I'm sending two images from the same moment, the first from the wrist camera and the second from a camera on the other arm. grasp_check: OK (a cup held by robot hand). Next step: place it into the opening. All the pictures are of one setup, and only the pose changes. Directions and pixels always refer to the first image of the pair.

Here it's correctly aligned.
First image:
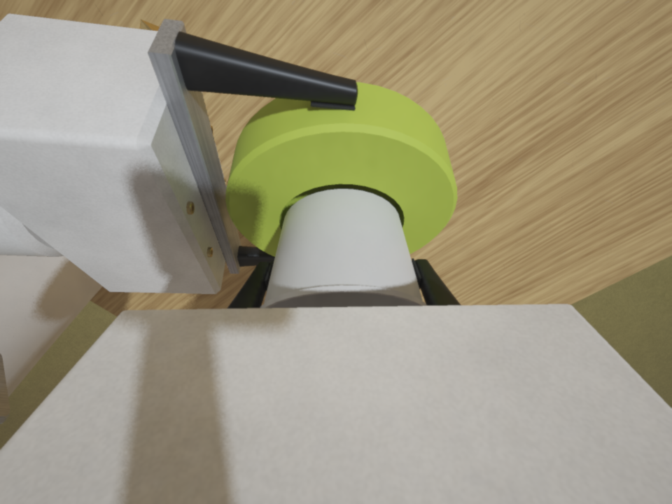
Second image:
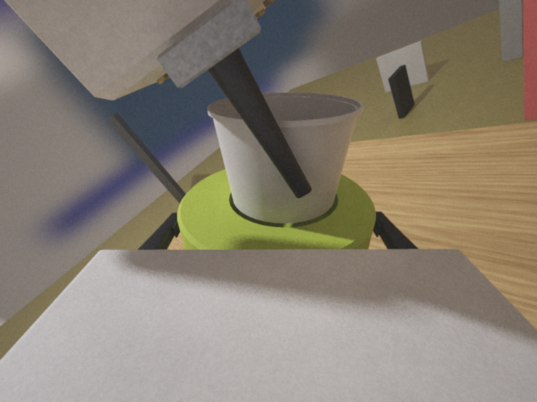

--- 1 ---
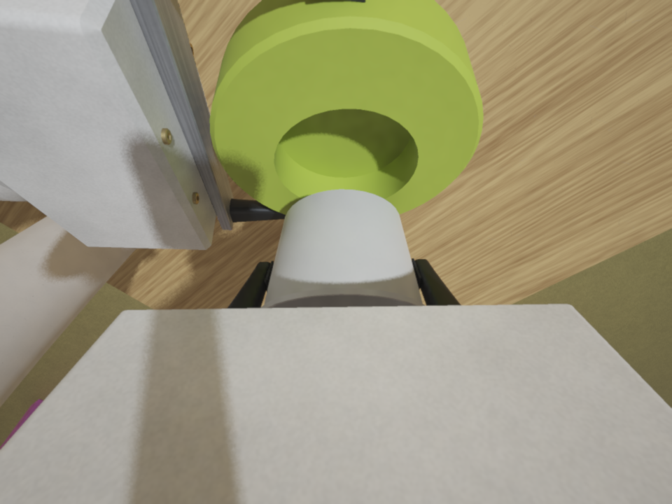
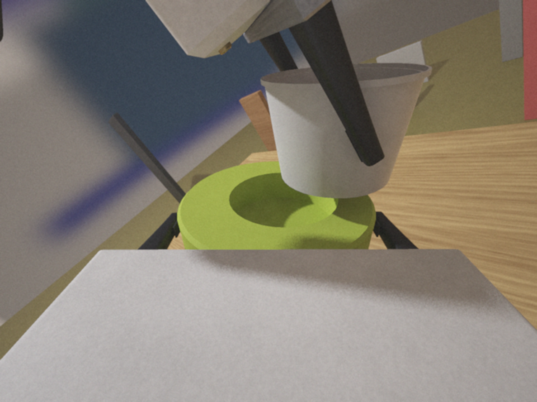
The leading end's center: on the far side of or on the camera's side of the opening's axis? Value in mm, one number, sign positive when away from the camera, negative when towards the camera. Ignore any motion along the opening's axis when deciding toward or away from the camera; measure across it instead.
26.5
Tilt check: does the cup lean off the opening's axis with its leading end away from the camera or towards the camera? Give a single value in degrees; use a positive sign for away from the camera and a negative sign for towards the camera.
3.4
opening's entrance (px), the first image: (345, 168)
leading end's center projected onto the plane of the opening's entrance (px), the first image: (341, 204)
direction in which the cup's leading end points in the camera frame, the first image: [0.00, -0.88, 0.48]

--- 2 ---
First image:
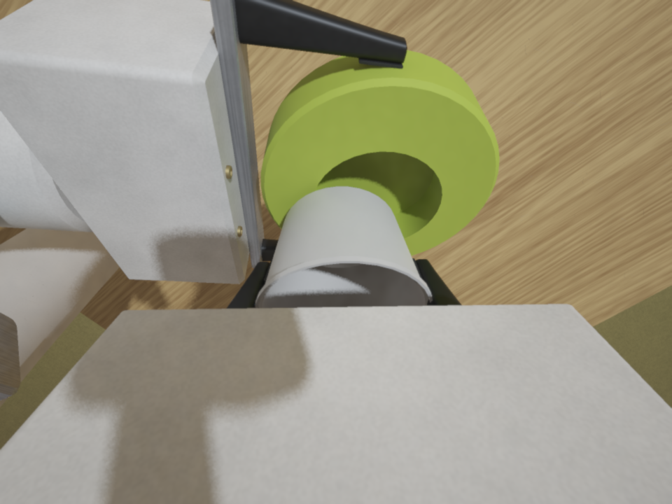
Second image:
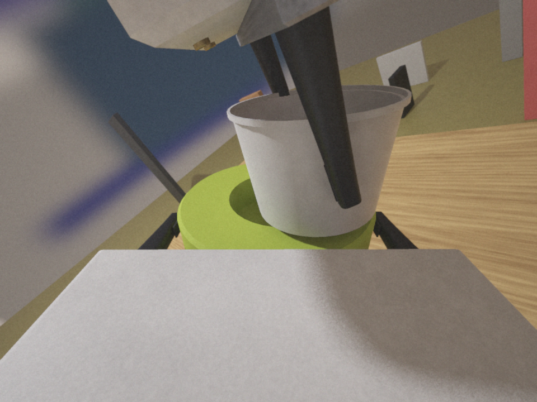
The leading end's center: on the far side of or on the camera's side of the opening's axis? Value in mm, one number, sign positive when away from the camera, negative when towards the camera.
11.6
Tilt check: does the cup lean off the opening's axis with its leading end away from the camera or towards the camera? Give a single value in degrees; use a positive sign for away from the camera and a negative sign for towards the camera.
5.1
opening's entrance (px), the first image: (376, 205)
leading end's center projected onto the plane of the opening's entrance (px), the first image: (339, 225)
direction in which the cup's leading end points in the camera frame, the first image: [-0.02, -0.75, 0.67]

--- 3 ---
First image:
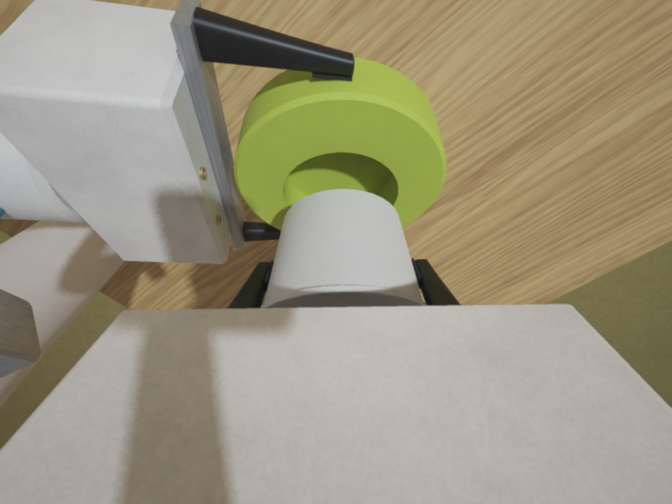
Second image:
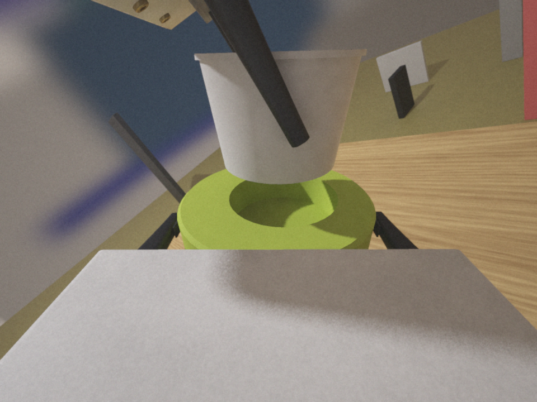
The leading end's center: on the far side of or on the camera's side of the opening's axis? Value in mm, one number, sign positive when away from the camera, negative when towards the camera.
-2.1
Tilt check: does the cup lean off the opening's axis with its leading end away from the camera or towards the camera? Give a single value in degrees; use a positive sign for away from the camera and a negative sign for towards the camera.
0.0
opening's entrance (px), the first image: (340, 196)
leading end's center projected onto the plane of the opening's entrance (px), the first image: (340, 193)
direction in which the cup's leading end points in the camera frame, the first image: [-0.01, -0.87, 0.50]

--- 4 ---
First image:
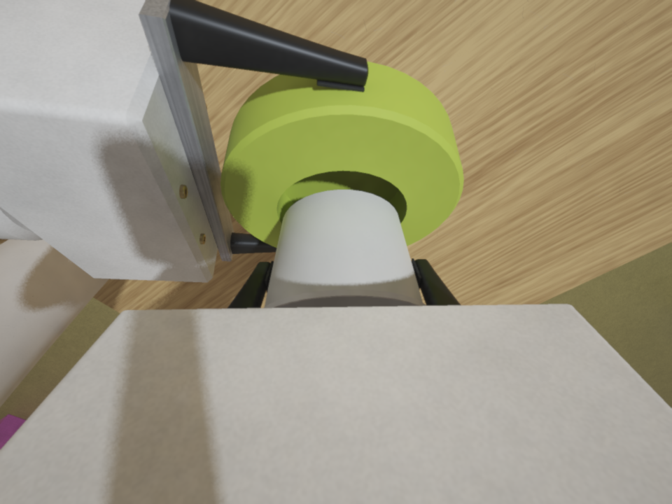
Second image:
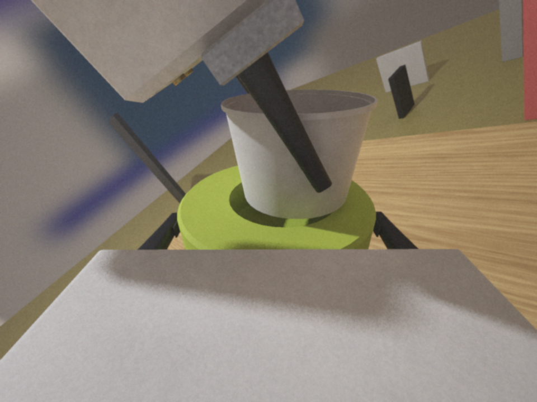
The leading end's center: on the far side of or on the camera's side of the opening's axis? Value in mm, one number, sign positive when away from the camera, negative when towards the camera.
6.6
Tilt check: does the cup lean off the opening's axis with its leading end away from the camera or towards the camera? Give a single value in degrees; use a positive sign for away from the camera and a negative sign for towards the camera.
0.6
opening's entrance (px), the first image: (341, 215)
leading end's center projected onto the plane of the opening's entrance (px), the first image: (340, 222)
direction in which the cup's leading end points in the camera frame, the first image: [-0.02, -0.88, 0.47]

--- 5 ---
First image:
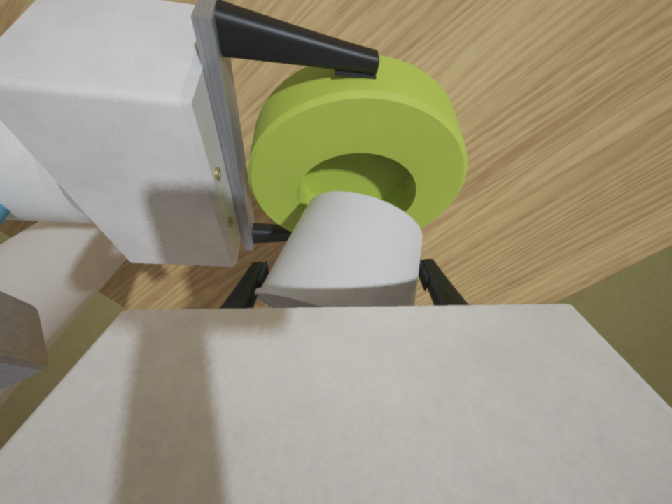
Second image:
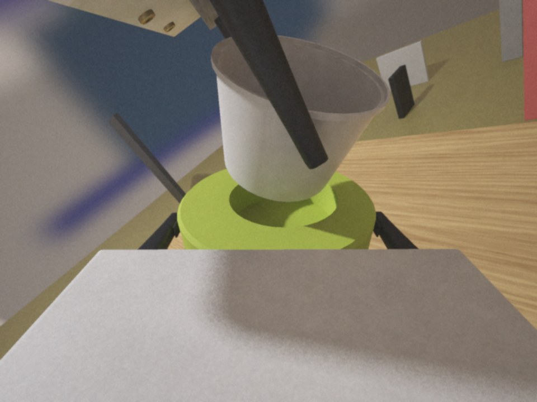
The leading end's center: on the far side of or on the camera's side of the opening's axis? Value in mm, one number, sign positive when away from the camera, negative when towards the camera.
-2.1
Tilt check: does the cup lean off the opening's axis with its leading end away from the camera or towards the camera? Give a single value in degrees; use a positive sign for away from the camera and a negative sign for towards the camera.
-7.6
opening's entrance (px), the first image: (356, 198)
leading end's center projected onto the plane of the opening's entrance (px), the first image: (361, 195)
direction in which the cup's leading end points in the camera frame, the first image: [0.31, -0.89, 0.33]
